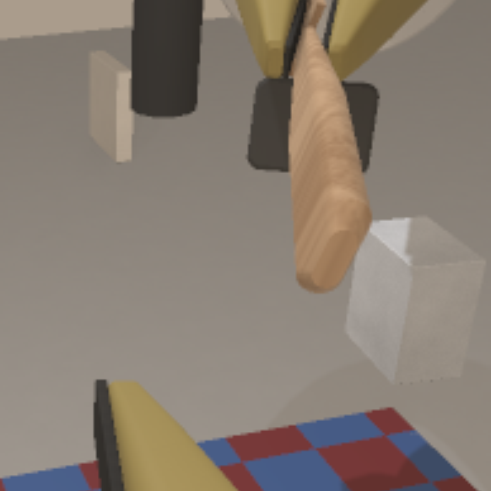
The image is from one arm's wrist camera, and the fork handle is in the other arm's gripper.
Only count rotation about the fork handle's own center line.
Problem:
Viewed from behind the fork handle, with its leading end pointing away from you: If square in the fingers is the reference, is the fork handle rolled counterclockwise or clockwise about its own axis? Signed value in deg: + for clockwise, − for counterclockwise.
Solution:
-17
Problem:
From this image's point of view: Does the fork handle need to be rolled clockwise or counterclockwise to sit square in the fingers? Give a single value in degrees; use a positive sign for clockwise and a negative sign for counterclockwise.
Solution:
-17
